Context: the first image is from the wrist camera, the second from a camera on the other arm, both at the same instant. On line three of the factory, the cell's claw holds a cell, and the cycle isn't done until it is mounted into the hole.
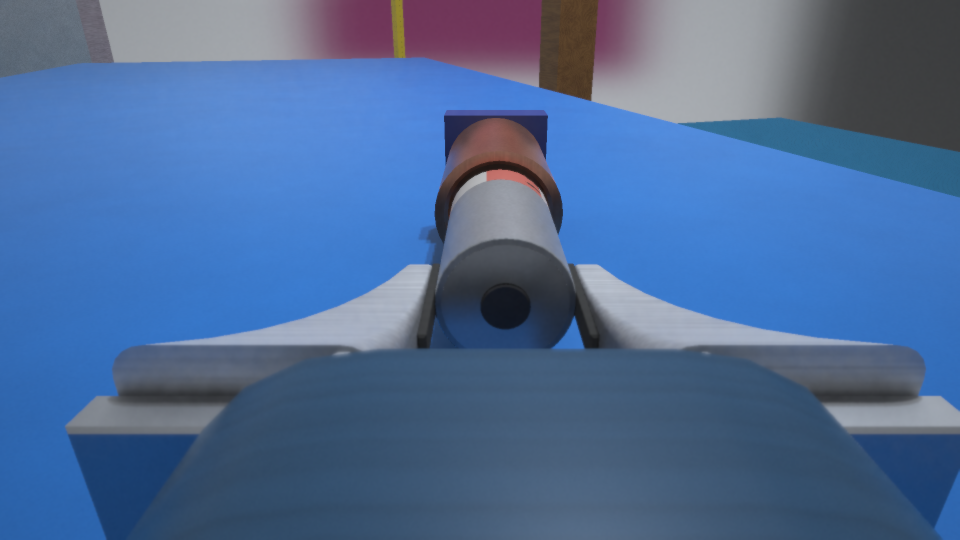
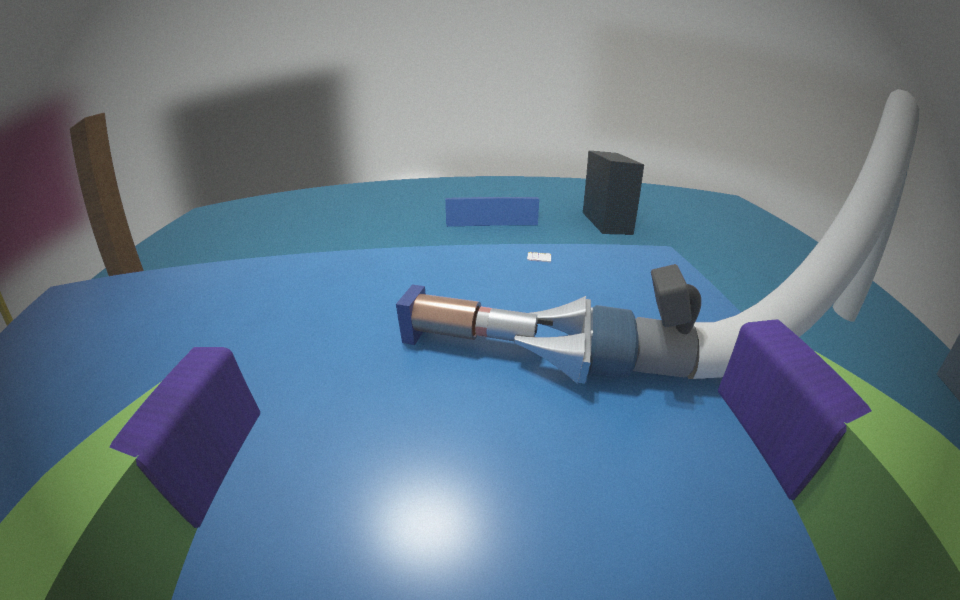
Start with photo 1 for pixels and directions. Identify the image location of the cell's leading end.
[499, 217]

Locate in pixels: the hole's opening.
[498, 215]

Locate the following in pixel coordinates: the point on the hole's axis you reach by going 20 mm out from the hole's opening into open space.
[500, 241]

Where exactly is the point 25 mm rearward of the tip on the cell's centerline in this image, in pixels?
[501, 253]

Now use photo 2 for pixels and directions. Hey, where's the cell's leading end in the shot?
[479, 321]

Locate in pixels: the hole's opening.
[476, 320]

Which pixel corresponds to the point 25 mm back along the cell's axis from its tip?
[507, 325]

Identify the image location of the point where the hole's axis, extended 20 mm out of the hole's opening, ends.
[499, 324]

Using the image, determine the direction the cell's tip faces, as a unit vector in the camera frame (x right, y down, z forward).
[-0.97, -0.13, 0.21]

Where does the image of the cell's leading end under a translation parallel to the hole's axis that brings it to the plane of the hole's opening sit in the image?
[476, 320]

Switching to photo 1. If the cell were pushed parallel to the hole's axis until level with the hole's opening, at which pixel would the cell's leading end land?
[499, 215]

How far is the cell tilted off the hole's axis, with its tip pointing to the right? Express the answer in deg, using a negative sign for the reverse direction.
0
